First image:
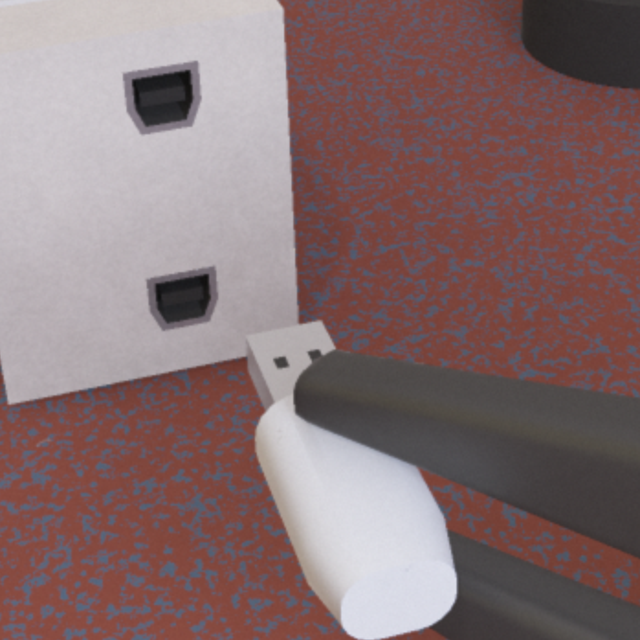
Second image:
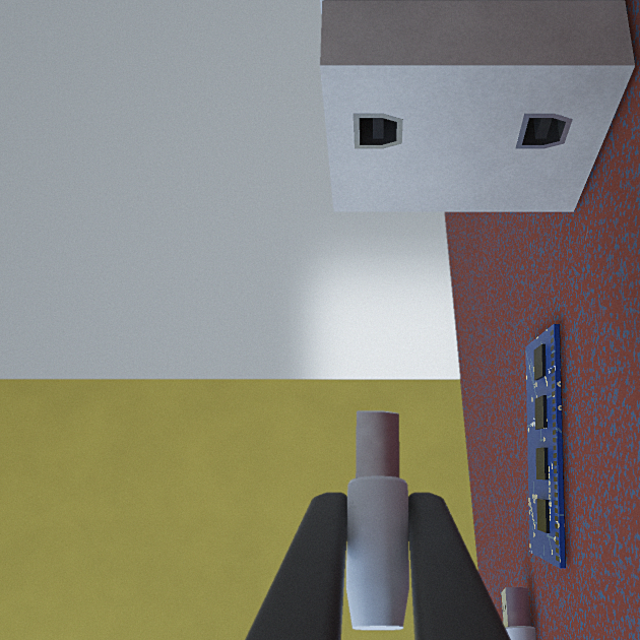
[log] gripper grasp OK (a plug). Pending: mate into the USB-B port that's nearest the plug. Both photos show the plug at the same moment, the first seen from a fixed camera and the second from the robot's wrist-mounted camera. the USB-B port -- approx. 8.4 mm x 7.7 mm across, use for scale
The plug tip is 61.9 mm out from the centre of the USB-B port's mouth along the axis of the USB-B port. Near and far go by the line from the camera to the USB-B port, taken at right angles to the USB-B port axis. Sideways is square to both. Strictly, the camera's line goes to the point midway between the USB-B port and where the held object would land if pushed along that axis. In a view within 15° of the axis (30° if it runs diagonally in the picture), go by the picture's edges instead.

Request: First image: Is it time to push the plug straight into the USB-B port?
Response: Yes. It's lined up and straight, so guide it straight in.
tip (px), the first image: [284, 355]
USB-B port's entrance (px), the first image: [163, 99]
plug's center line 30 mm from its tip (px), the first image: [379, 556]
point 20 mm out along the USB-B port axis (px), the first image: [195, 166]
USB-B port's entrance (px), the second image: [378, 131]
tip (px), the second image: [377, 417]
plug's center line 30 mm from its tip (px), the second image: [377, 594]
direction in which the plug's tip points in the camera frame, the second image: [0.00, -0.93, 0.36]
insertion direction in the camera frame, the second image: [0.00, -0.93, 0.36]
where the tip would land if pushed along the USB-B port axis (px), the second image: [377, 131]
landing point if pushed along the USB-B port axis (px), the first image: [163, 98]
